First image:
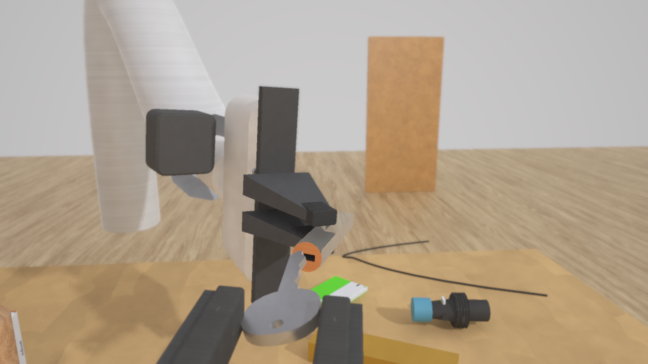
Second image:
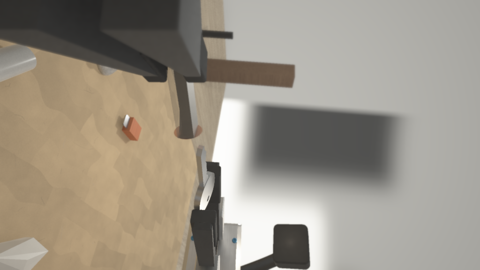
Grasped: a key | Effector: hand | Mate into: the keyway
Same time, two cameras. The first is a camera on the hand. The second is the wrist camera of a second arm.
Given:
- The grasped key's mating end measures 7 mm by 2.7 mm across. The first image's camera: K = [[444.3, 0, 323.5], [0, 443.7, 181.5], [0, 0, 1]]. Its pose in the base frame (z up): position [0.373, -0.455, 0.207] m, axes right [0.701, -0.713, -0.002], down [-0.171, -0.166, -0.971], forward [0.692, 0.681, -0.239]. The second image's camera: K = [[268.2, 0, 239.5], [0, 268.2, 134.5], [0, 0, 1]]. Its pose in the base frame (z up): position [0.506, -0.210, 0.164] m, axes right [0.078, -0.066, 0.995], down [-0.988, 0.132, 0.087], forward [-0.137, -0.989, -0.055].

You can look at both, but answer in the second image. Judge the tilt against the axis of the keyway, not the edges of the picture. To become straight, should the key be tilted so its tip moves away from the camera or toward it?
It should be tilted so its tip moves away from the camera.
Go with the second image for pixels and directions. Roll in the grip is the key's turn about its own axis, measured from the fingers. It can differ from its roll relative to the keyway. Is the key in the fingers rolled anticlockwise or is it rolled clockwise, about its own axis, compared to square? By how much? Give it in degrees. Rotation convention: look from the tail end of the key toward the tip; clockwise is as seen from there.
15.0° anticlockwise
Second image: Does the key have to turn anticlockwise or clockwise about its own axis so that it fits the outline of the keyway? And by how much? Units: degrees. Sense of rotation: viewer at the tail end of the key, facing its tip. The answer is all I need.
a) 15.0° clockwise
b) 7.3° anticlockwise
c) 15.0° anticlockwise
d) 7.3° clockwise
a
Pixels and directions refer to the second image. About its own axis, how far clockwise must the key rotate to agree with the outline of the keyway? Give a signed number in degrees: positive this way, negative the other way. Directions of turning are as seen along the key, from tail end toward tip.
+15.0
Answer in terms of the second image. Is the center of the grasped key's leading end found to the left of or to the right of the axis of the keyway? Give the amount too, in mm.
5 mm right
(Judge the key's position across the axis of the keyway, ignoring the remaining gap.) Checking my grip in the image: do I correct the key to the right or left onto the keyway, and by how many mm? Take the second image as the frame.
Left, 5 mm
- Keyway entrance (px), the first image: [306, 257]
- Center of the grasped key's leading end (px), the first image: [300, 253]
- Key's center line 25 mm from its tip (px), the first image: [291, 285]
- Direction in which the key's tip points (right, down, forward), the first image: [0.07, -0.27, 0.96]
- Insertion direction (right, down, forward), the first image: [0.29, -0.19, 0.94]
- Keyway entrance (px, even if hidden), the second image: [188, 131]
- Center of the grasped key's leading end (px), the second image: [200, 147]
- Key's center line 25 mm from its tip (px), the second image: [203, 175]
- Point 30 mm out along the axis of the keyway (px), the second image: [194, 177]
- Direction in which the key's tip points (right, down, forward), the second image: [0.05, -0.67, -0.74]
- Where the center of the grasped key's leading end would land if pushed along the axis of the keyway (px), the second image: [199, 130]
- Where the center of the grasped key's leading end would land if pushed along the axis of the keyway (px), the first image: [308, 245]
